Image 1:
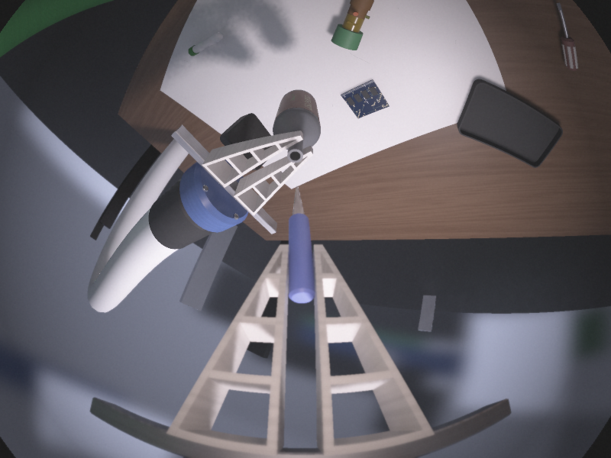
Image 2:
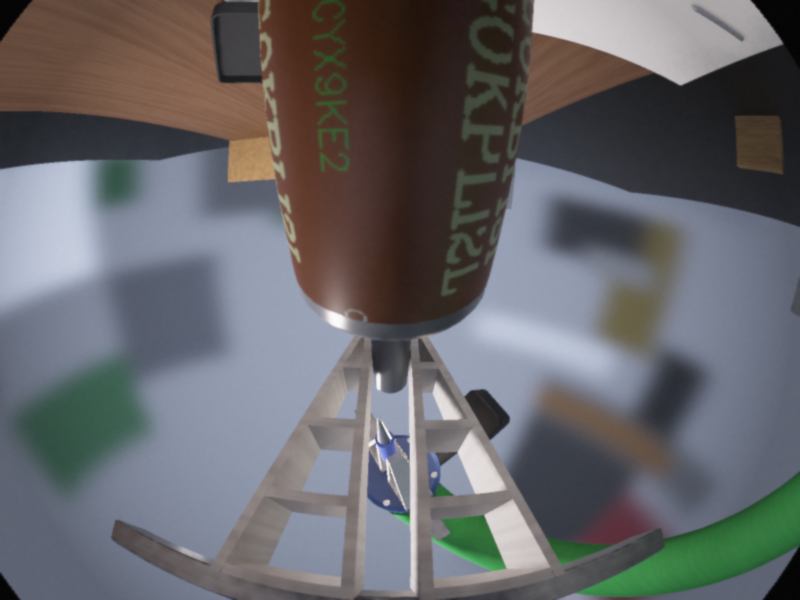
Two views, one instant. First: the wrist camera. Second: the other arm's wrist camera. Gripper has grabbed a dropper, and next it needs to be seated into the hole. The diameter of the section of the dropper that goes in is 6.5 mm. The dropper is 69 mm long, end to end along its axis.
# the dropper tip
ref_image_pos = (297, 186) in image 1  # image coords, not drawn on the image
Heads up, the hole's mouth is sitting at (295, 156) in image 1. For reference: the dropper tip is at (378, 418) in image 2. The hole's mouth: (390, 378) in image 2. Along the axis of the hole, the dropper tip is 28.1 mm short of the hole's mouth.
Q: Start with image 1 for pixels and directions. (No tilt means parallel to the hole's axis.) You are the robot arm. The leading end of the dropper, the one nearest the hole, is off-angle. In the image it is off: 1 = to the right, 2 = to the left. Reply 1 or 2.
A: 2
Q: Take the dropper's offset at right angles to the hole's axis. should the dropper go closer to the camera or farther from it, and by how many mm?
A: closer to the camera, 3.8 mm
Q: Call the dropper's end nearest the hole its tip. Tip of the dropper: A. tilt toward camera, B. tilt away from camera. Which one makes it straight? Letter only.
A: A
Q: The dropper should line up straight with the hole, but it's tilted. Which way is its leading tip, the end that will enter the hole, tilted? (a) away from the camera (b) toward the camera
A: a
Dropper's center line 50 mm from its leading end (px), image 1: (300, 254)
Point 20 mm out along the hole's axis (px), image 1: (294, 173)
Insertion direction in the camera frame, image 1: [0.02, -0.76, 0.65]
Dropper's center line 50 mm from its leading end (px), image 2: (387, 448)
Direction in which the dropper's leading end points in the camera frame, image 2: [-0.05, -0.66, -0.75]
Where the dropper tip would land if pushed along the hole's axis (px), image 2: (376, 379)
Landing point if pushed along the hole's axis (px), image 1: (298, 161)
